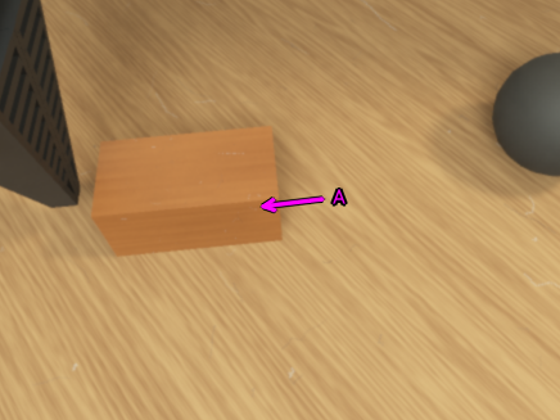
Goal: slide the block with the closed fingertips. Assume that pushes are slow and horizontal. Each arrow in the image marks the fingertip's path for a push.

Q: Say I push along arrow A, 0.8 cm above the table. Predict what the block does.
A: It slides along with almost no turn.
